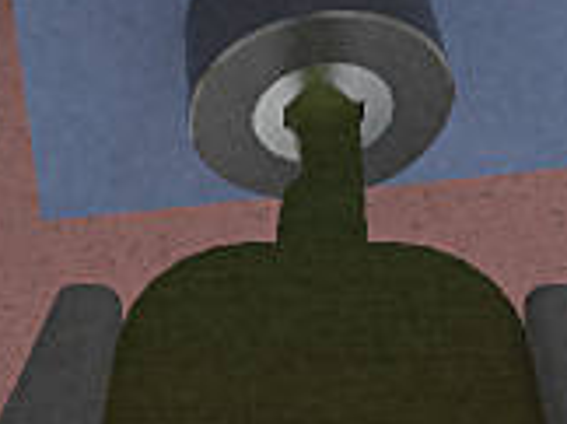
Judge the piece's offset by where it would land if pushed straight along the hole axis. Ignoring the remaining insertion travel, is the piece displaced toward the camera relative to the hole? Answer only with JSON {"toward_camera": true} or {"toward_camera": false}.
{"toward_camera": true}
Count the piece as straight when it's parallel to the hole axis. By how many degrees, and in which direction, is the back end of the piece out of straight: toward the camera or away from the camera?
14°, toward the camera
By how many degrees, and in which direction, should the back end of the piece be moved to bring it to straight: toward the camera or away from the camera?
14°, away from the camera
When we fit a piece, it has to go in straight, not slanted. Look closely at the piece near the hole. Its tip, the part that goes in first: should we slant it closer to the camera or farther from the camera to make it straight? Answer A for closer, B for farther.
A
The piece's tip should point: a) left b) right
a
